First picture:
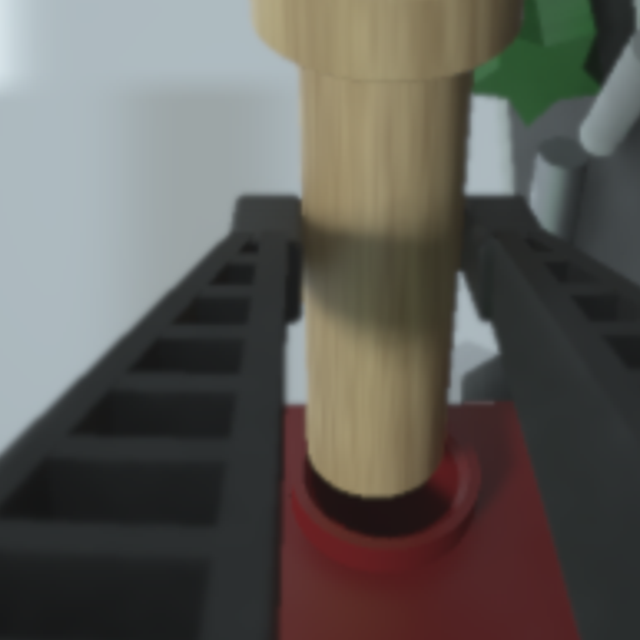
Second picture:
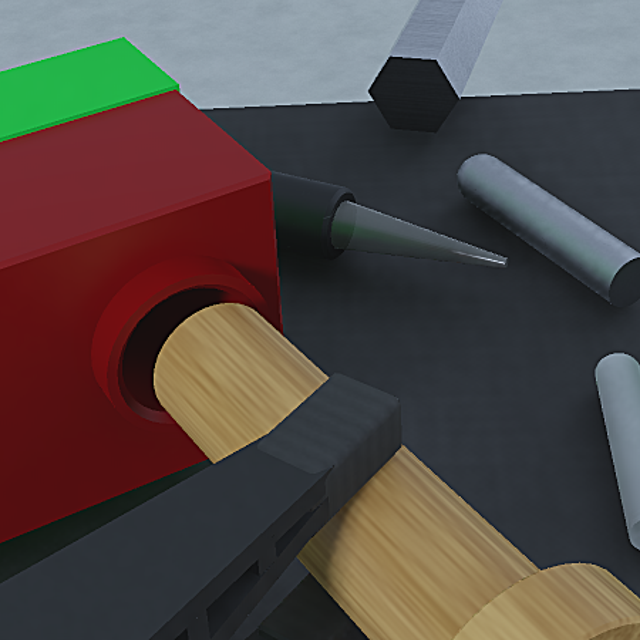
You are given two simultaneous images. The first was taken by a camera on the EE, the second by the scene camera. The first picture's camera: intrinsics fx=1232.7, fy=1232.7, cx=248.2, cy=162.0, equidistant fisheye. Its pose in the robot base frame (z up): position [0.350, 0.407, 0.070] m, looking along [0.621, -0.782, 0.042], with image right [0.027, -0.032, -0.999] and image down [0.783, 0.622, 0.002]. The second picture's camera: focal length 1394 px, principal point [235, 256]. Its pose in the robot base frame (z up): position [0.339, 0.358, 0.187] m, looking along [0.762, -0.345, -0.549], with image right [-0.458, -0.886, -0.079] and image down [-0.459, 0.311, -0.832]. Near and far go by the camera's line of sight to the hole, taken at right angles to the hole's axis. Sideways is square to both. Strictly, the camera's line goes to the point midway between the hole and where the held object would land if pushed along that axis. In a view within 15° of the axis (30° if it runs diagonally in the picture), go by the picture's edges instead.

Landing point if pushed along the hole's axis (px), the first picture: [374, 465]
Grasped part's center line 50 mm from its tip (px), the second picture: [398, 549]
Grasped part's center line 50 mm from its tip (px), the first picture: [383, 181]
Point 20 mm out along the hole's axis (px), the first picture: [393, 383]
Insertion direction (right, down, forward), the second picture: [-0.46, -0.46, 0.76]
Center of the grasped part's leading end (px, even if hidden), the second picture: [206, 356]
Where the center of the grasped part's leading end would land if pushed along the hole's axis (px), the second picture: [197, 344]
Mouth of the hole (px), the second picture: [192, 355]
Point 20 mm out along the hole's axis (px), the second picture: [252, 427]
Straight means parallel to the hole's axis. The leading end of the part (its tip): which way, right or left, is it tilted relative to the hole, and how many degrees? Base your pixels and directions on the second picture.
Left, 2.6°
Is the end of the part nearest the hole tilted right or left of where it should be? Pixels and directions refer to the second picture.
left
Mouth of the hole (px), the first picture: [386, 471]
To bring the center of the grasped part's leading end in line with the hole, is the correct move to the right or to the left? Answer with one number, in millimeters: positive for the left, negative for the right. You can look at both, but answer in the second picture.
1.7
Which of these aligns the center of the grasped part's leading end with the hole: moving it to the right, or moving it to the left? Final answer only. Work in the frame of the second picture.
Left
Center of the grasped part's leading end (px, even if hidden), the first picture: [375, 451]
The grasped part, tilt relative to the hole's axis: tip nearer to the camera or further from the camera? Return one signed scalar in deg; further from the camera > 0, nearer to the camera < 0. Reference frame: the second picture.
0.1
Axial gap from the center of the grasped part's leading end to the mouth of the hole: 3.4 mm
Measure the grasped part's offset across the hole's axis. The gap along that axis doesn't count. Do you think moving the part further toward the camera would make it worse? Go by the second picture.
Yes
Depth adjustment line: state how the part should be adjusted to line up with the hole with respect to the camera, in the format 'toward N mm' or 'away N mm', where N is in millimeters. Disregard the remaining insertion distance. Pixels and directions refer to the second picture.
away 1.0 mm
